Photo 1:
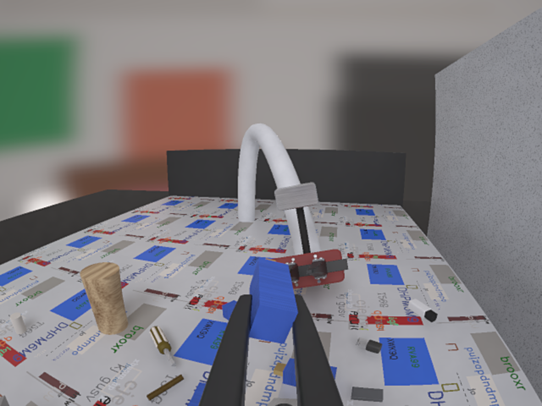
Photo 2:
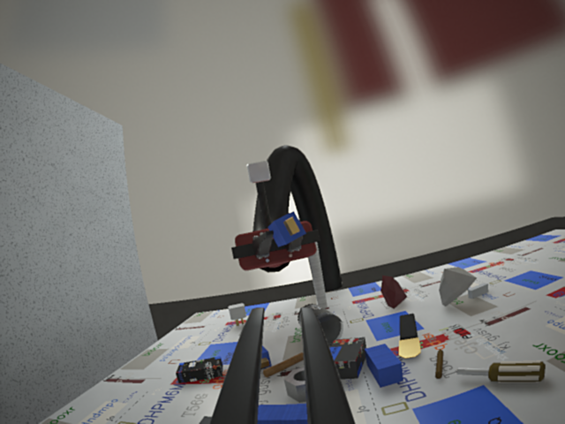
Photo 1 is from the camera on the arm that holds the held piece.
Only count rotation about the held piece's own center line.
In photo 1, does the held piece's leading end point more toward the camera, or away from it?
Away
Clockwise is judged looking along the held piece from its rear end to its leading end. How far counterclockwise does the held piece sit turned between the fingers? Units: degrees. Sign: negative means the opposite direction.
-17
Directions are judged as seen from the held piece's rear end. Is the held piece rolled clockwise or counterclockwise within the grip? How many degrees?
Clockwise, 17°
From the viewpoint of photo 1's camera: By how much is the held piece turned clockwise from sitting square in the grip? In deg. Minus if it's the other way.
+17
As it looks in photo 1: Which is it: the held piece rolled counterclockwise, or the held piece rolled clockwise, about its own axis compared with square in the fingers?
Clockwise
